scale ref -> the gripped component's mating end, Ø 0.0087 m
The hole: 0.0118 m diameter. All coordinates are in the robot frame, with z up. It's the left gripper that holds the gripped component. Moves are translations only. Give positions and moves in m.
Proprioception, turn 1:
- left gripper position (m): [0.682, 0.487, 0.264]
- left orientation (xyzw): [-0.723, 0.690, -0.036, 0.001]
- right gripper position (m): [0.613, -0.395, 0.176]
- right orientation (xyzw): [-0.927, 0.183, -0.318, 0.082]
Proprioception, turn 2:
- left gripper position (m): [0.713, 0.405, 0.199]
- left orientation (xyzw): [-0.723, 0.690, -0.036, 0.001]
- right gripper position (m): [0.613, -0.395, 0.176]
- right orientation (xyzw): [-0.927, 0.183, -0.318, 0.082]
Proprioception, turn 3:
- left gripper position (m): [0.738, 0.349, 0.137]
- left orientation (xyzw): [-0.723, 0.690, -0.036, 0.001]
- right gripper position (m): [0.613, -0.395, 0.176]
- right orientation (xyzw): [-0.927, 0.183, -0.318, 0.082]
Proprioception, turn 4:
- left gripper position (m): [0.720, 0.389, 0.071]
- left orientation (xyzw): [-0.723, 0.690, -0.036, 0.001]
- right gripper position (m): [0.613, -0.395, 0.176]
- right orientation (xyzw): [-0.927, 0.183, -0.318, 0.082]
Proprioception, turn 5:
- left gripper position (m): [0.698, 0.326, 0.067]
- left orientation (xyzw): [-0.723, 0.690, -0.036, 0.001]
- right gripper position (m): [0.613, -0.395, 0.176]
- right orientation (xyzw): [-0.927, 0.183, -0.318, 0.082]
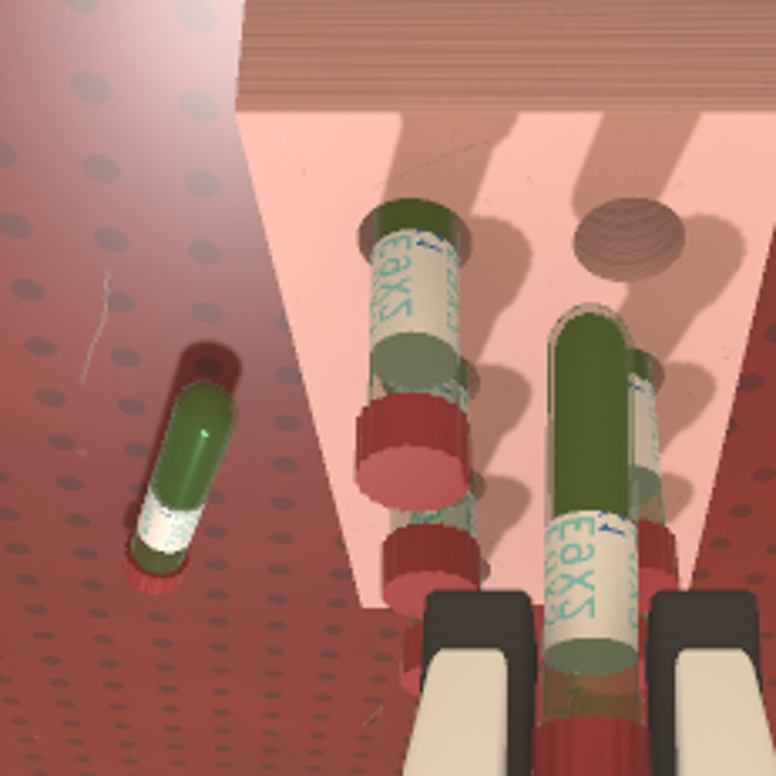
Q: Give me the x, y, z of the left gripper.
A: [0.698, 0.326, 0.067]
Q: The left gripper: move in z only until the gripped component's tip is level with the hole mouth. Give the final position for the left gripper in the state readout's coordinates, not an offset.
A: [0.698, 0.326, 0.059]
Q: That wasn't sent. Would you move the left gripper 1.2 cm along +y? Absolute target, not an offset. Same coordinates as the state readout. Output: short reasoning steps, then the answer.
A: Now at [0.698, 0.326, 0.067]
Move by [0.000, 0.012, 0.000]
x: 0.698 + 0.000 = 0.698
y: 0.326 + 0.012 = 0.338
z: 0.067 + 0.000 = 0.067
Answer: [0.698, 0.338, 0.067]
